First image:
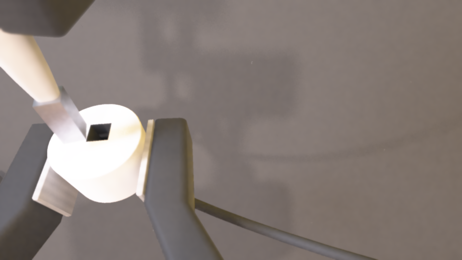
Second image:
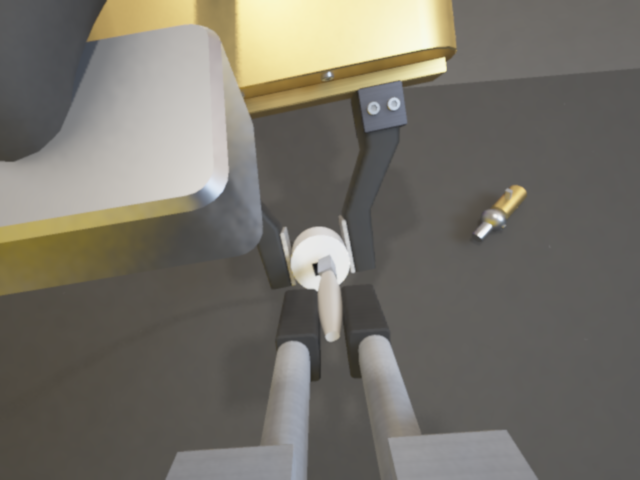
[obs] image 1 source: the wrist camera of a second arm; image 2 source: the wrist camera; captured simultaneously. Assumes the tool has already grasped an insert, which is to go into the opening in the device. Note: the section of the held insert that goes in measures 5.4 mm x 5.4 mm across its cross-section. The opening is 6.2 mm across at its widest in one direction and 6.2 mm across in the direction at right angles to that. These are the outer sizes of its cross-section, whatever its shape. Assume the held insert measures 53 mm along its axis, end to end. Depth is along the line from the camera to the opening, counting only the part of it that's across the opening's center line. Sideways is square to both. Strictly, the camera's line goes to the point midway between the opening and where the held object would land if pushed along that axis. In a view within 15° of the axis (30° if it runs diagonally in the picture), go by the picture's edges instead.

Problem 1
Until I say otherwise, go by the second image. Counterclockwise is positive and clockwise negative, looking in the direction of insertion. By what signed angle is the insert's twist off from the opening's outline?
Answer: +11°
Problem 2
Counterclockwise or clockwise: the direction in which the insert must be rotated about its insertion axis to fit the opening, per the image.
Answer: clockwise
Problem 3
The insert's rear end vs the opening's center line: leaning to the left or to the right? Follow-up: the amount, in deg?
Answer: left, 3°
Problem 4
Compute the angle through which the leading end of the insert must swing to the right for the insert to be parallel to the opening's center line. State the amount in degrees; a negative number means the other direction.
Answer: -3
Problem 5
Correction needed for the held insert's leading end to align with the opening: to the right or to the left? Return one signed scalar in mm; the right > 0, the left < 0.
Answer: -3.2
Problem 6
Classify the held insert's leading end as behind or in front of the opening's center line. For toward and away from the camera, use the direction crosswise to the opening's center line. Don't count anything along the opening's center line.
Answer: in front
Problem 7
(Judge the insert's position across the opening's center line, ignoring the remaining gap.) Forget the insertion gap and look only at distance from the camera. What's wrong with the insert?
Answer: Too close to the camera.
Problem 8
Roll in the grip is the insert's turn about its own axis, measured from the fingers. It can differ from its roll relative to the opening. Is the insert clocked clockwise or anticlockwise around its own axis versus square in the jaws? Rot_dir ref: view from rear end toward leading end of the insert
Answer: anticlockwise
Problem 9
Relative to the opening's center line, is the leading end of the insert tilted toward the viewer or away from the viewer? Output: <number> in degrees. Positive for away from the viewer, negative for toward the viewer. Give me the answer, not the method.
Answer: -2
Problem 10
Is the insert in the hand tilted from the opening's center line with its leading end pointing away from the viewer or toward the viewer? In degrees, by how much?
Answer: toward, 2°
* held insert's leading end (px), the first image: [75, 134]
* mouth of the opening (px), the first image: [99, 132]
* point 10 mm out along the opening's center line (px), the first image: [82, 108]
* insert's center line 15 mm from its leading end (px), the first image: [45, 92]
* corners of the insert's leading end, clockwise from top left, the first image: [65, 128], [87, 124], [86, 140], [63, 144]
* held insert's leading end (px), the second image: [326, 262]
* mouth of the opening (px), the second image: [320, 268]
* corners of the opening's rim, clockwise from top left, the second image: [311, 263], [325, 259], [328, 273], [315, 276]
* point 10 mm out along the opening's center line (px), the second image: [321, 276]
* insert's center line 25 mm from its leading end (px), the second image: [328, 288]
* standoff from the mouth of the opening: 4.2 mm
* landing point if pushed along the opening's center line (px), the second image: [326, 258]
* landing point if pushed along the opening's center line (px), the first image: [83, 143]
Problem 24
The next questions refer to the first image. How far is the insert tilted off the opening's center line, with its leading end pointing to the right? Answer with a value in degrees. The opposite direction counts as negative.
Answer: -3
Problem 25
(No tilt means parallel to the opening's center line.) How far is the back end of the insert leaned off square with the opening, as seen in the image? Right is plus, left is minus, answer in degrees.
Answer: 3°
